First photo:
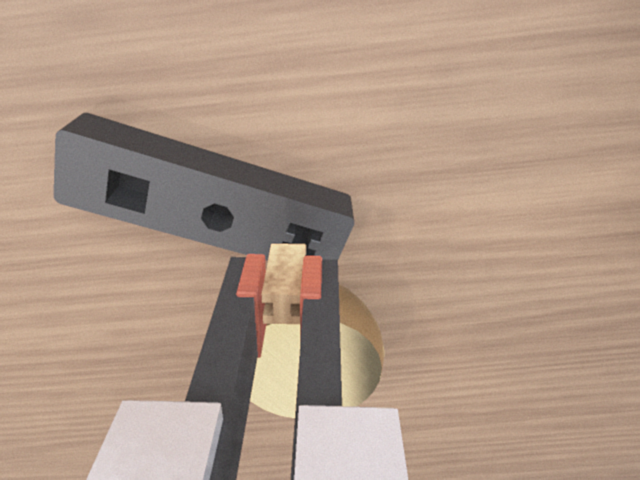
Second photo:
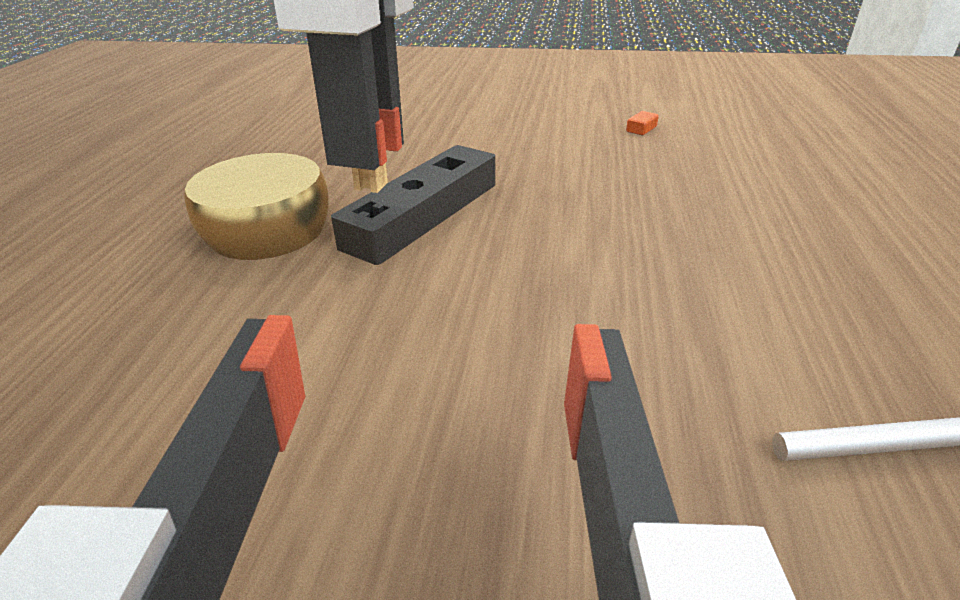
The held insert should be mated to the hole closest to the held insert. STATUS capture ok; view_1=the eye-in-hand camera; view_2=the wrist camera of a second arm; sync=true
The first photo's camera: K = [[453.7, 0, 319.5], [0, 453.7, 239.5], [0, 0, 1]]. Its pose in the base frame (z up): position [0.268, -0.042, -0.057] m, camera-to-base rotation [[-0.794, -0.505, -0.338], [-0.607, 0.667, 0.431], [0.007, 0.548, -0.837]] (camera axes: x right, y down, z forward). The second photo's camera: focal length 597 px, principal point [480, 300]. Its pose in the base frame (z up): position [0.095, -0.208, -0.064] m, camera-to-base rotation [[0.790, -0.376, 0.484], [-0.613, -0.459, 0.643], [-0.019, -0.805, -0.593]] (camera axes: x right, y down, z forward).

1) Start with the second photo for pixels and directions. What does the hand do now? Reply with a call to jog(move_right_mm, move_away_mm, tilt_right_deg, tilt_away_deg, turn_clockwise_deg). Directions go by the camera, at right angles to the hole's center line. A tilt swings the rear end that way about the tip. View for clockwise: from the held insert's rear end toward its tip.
jog(-1.8, -4.1, -1, -1, 18)
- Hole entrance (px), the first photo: [301, 241]
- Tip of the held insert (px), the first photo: [288, 258]
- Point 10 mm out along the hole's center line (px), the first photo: [300, 256]
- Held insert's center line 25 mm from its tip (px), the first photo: [282, 302]
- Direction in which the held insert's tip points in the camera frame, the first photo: [0.02, -0.54, 0.84]
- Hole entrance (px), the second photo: [370, 209]
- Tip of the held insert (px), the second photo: [371, 186]
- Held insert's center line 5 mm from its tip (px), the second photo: [370, 176]
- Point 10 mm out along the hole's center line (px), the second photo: [368, 191]
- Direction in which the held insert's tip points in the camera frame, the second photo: [0.00, 0.82, 0.58]
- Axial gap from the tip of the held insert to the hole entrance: 10.5 mm
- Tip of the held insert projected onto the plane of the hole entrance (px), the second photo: [373, 205]
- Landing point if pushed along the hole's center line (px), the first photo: [290, 242]
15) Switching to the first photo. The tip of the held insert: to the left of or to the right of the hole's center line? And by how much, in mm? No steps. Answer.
Left, 4.4 mm
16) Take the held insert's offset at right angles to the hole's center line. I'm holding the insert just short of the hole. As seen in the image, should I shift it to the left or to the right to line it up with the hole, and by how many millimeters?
To the right, 4.4 mm
